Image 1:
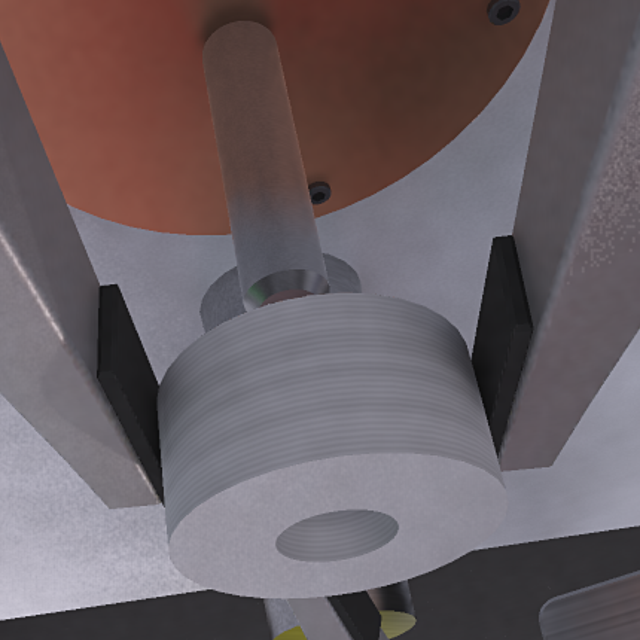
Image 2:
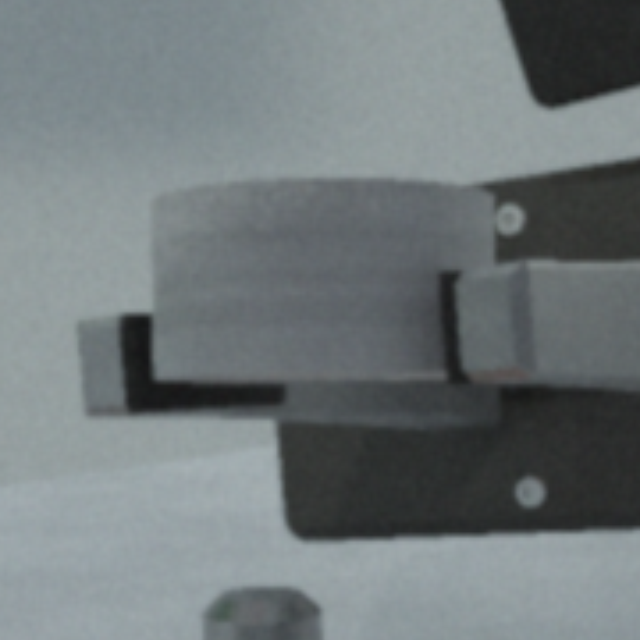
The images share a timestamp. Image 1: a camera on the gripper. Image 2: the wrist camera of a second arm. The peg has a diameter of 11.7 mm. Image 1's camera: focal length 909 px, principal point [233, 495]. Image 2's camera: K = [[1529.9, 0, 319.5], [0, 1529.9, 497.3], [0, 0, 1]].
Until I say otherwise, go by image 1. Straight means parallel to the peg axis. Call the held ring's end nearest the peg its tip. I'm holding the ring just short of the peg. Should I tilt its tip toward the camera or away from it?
Toward the camera.
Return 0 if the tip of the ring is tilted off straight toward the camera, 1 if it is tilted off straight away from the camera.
1
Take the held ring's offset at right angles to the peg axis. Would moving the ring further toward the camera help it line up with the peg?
No
